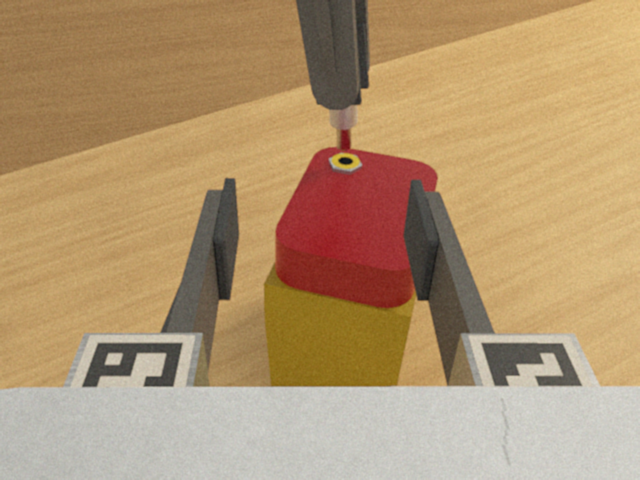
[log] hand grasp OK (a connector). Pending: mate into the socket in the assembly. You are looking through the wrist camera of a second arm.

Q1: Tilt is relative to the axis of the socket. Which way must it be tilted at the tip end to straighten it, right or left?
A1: left

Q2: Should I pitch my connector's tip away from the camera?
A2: No.

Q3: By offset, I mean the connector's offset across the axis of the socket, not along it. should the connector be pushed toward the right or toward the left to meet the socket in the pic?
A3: toward the right

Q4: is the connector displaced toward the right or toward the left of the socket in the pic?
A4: toward the left

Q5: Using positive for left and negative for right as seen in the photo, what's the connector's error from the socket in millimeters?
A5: +0.9 mm
